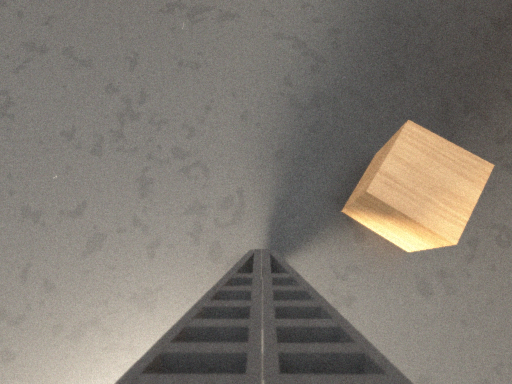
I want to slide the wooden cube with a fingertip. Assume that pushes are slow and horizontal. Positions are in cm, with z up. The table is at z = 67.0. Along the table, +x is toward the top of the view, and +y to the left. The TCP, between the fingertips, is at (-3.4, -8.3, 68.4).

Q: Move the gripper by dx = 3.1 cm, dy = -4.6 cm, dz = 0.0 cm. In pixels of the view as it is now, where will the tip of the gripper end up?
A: (373, 191)

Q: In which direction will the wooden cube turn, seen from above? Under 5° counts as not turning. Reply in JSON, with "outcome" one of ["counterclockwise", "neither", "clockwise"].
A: {"outcome": "clockwise"}
